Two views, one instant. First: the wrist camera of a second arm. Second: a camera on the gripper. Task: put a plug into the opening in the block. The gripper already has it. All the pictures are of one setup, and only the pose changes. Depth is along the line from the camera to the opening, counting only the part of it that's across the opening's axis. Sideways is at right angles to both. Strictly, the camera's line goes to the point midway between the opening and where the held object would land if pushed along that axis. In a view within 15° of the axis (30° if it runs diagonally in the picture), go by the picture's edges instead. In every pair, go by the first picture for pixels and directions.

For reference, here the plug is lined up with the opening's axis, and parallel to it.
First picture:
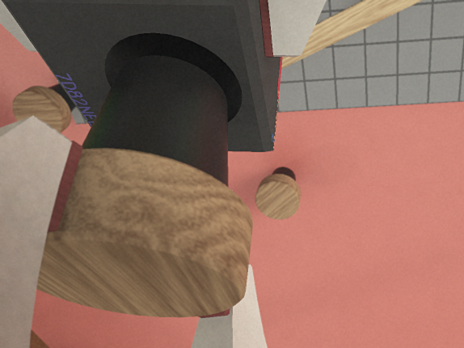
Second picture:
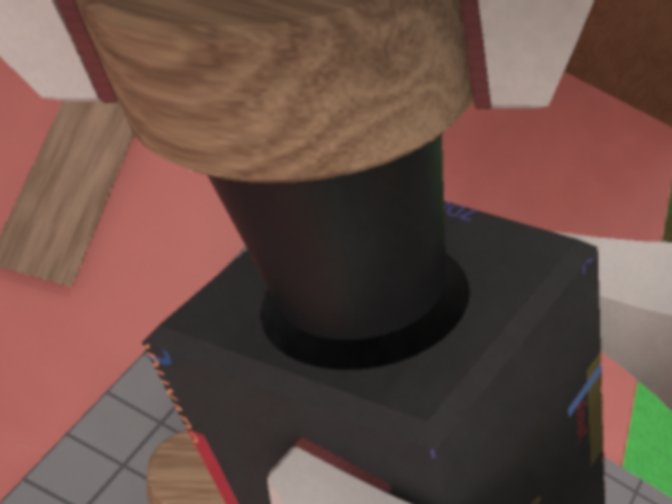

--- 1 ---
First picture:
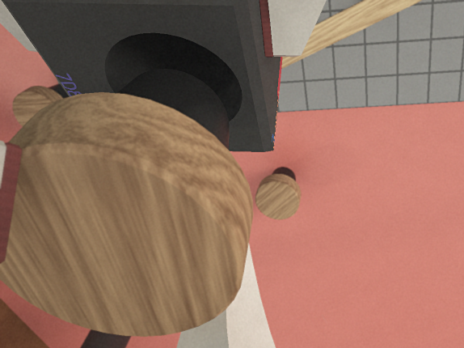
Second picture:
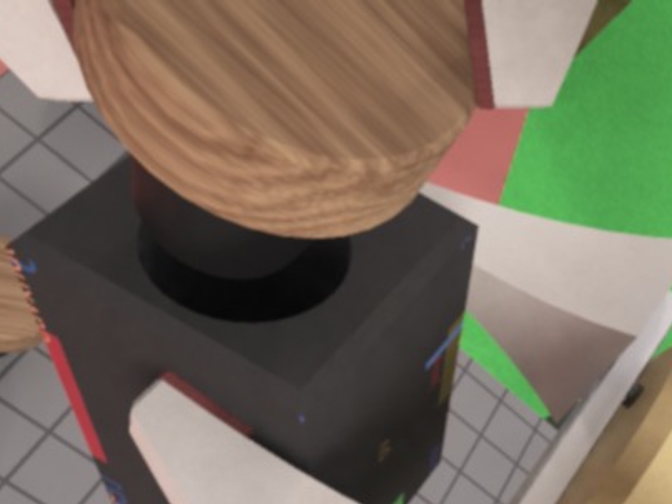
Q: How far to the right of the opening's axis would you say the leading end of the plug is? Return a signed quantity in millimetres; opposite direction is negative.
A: 1.6
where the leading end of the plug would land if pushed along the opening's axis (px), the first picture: (181, 97)
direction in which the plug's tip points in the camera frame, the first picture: [-0.01, -0.69, 0.73]

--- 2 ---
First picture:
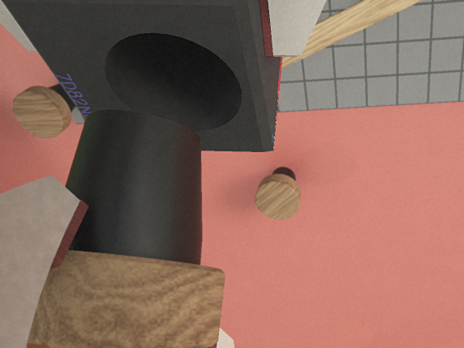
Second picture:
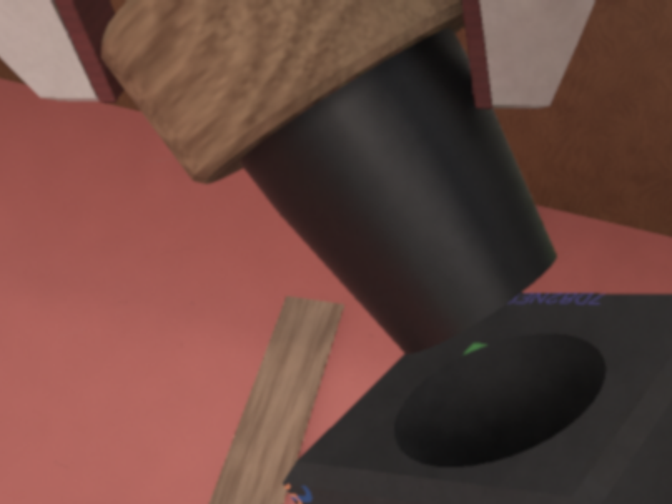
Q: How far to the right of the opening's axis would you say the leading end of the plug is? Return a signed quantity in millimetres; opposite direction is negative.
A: -4.2
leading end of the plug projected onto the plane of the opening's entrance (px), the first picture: (155, 93)
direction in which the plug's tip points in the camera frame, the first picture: [0.09, -0.99, 0.11]

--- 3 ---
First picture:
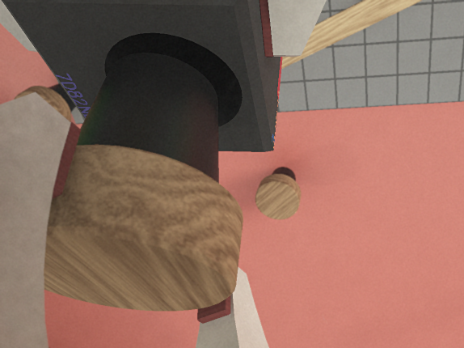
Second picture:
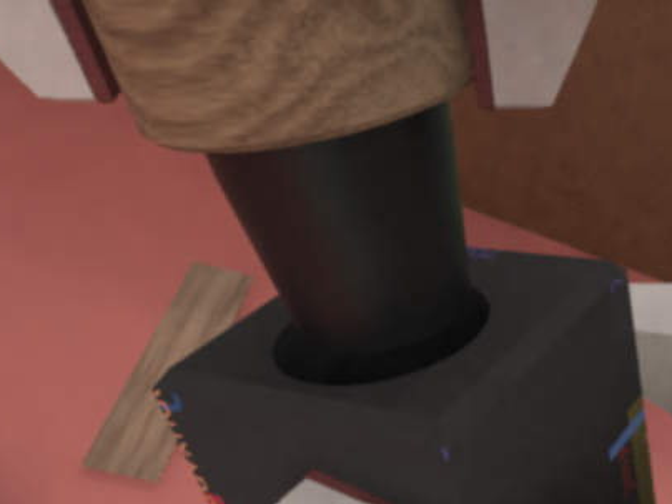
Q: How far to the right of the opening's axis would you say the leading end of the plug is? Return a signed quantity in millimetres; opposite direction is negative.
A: -2.1
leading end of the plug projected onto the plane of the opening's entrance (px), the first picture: (165, 90)
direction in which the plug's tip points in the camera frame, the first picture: [0.03, -0.91, 0.41]
